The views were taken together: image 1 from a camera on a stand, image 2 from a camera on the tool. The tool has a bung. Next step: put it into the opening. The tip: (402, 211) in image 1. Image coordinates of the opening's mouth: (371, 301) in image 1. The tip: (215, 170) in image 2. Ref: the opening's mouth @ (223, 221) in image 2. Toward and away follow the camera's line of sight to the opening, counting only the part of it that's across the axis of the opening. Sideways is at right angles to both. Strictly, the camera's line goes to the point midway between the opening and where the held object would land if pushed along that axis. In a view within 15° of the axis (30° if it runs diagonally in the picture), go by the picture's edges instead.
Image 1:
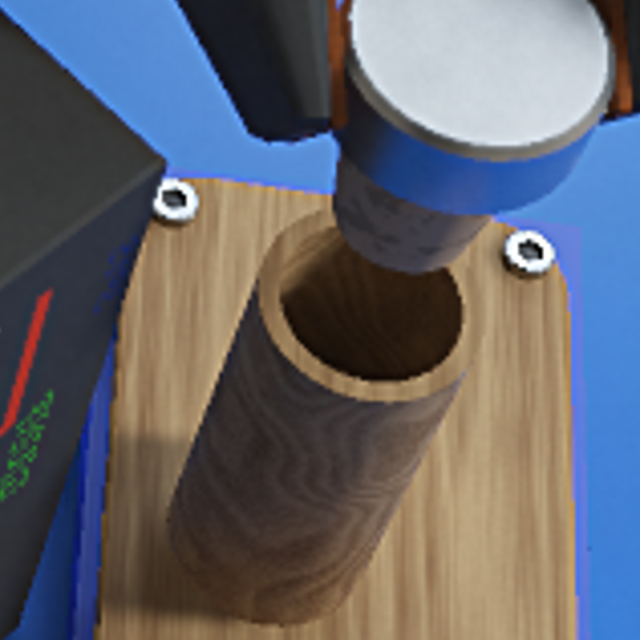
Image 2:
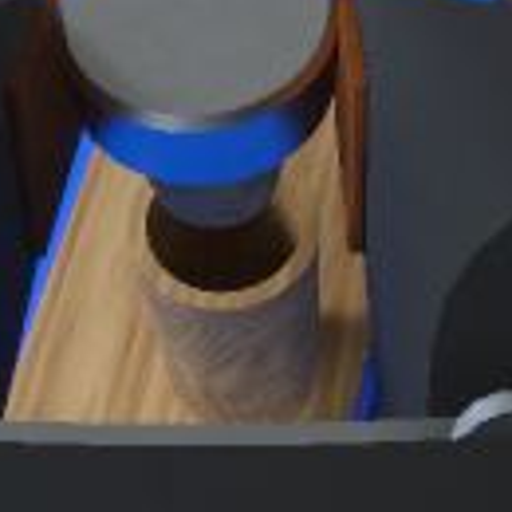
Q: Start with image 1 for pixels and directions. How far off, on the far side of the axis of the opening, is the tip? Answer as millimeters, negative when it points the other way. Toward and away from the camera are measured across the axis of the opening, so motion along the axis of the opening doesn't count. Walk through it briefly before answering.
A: Image 1: tip at (402, 211), opening at (371, 301)
Image 2: tip at (215, 170), opening at (223, 221)
Let g be the gap along the axis, d the offset away from image 1's camera, and s the offset to the right in image 1
s ≈ -0.7 mm
In image 1 it looks 9.3 mm out along the axis: 0.57 g + 0.82 d = 9.3
In image 2 it looks 5.6 mm out along the axis: 0.47 g - 0.69 d + 0.56 s = 5.6
Solving: g = 14.6 mm, d = 1.2 mm
Answer: 1.2
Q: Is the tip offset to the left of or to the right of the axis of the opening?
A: left
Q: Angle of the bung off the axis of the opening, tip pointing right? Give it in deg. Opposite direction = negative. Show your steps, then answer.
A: Tip at (402, 211)
20 mm back along its center line: (454, 95)
If it were straight, that would be at (454, 95)
The difference has a component of 0.2 px left
At about 10.93 px/mm, that's 0.2 / 10.93 = 0.0 mm
Its rear end leans asin(0.0 / 20) = 0° that way
Answer: 0
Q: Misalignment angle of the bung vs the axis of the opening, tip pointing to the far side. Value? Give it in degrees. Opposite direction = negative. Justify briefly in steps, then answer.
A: Tip at (402, 211)
20 mm back along its center line: (454, 95)
If it were straight, that would be at (454, 95)
The difference has a component of 0.1 px to the near side
At about 8.47 px/mm, that's 0.1 / 8.47 = 0.0 mm
Its rear end leans asin(0.0 / 20) = 0° that way
Answer: 0
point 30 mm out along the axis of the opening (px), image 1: (445, 136)
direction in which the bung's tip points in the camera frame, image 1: [-0.08, 0.56, 0.83]
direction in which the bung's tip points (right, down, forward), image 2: [0.05, 0.62, 0.78]
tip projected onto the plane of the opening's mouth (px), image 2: (223, 231)
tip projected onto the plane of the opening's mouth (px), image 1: (368, 289)
